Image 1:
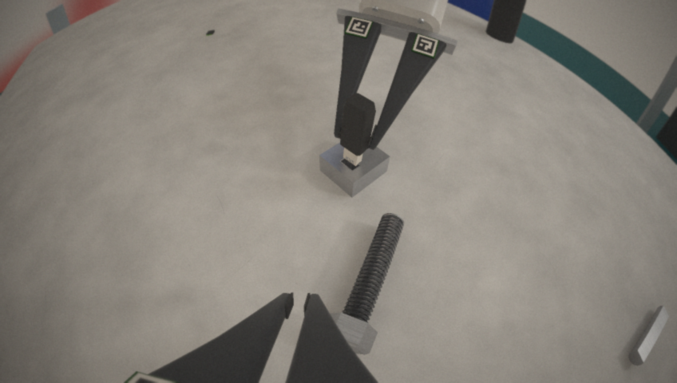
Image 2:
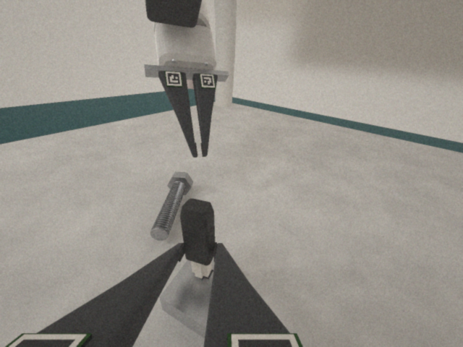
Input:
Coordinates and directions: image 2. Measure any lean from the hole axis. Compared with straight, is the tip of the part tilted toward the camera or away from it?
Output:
The tip is tilted 5.7° toward the camera.
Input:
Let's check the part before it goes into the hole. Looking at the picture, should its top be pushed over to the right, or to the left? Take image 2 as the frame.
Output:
Right
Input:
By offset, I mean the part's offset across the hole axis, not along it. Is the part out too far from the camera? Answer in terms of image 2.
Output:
No
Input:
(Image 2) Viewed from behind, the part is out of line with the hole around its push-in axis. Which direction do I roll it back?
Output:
Clockwise
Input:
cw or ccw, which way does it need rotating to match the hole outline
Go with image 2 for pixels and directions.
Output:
cw
